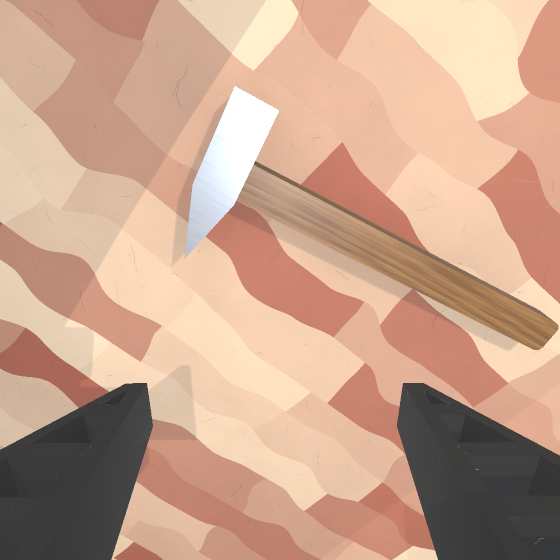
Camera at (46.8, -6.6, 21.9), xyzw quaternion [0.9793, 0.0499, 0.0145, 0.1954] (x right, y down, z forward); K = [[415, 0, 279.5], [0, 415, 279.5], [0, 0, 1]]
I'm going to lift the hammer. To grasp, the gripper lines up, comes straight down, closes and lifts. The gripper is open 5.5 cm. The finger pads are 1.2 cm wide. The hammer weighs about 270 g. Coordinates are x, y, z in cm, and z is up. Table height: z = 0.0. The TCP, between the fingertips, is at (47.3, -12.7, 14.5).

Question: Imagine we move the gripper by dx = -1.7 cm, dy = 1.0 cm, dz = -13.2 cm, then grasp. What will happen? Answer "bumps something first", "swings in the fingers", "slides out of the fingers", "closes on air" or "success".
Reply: bumps something first
